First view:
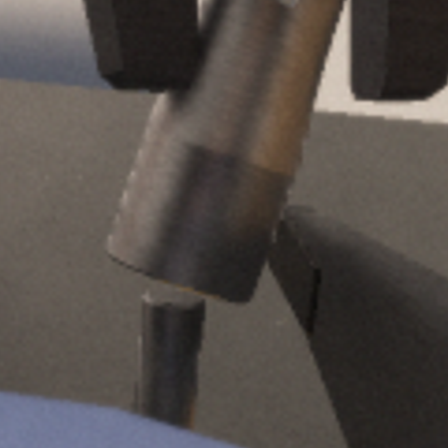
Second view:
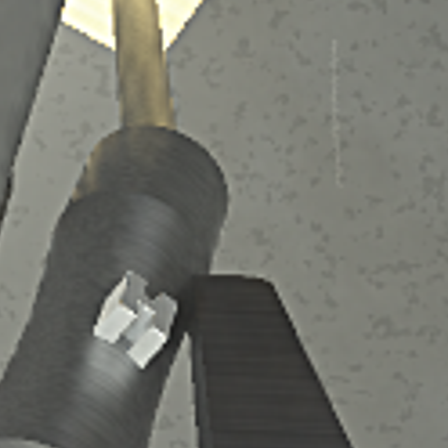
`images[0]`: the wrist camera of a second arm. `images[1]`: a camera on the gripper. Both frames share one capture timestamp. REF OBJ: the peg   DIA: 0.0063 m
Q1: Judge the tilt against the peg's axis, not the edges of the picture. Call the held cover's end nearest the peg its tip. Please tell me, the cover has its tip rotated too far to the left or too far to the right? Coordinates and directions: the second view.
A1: Too far to the right.

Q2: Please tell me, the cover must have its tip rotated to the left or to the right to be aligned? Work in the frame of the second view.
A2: To the left.
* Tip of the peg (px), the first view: (174, 296)
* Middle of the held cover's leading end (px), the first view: (176, 276)
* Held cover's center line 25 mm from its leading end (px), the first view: (261, 36)
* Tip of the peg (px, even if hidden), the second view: (154, 177)
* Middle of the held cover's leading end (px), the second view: (155, 188)
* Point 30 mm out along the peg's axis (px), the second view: (177, 369)
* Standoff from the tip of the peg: 0.2 cm
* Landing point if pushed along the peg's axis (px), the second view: (154, 177)
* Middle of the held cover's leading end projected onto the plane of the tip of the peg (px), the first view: (175, 297)
